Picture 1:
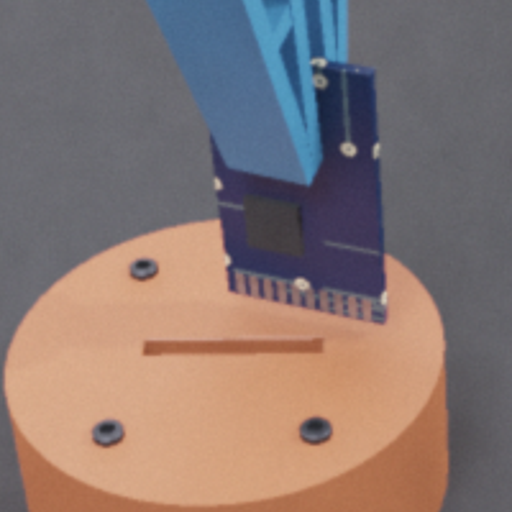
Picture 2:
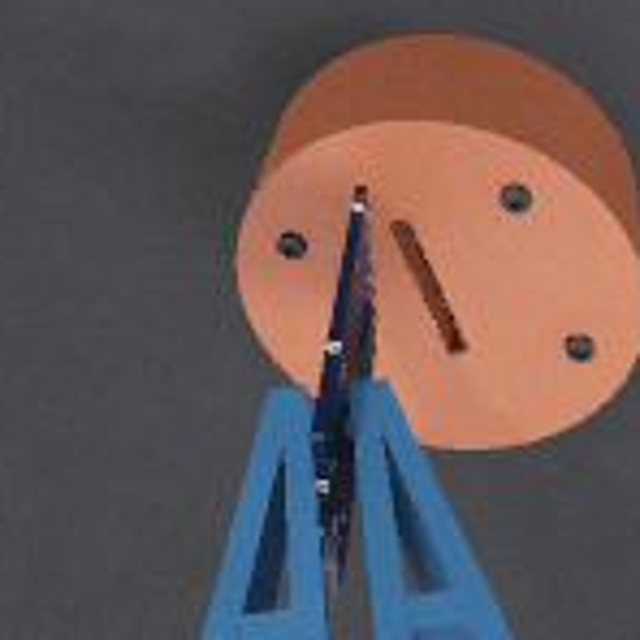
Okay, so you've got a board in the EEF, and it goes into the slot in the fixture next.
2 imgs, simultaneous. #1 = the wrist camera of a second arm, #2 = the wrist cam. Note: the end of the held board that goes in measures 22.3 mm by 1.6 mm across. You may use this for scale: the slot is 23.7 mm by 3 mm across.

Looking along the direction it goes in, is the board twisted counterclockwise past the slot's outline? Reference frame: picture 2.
No.

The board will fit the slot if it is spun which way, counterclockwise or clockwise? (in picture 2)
counterclockwise

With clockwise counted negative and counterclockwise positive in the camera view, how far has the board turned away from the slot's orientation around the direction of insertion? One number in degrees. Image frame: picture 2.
-19°

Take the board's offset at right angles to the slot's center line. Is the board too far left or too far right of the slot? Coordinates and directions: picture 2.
left

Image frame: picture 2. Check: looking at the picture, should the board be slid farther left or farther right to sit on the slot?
Farther right

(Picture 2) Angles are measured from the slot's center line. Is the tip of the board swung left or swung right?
It's swung left.

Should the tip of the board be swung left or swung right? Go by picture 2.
It should be swung right.

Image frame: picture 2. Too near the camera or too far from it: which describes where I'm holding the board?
Too near the camera.

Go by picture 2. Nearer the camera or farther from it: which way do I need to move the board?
Farther from it.
